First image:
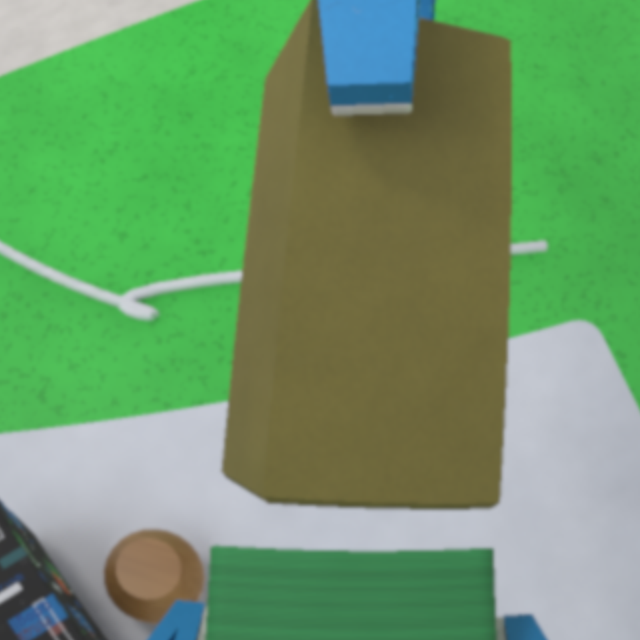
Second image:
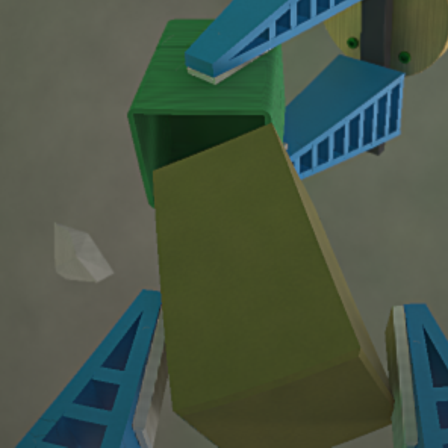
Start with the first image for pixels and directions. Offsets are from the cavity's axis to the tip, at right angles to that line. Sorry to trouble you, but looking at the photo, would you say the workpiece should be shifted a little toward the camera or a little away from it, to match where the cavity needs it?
away

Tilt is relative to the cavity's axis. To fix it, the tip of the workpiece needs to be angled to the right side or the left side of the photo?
It needs to be angled to the right side.

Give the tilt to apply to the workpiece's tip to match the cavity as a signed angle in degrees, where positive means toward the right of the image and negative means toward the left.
+4°

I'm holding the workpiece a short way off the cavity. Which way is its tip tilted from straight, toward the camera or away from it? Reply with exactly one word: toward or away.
away

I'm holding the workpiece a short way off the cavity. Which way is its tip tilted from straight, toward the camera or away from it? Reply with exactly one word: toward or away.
away
